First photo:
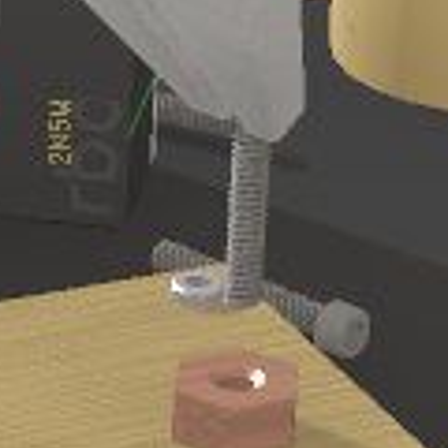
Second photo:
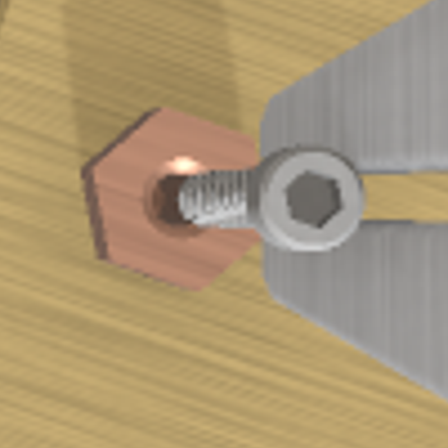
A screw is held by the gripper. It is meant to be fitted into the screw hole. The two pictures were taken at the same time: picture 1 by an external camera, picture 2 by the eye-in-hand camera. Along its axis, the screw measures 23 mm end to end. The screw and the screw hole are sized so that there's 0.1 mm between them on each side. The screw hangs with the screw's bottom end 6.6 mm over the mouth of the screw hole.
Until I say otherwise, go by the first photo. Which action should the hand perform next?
It's lined up and straight, so push it straight in.
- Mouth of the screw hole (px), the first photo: (236, 377)
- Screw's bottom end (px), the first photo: (242, 301)
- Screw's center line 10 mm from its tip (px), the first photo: (249, 183)
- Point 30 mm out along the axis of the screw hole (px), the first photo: (258, 20)
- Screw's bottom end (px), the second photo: (204, 199)
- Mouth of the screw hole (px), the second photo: (181, 199)
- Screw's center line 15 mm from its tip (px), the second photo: (269, 198)
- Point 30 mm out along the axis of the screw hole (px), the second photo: (316, 198)
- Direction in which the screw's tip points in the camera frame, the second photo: [0.01, 0.01, 1.00]
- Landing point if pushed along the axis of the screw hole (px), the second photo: (180, 199)
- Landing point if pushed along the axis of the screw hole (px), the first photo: (237, 377)
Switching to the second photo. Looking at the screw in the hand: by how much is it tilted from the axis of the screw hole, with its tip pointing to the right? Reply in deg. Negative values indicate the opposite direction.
0
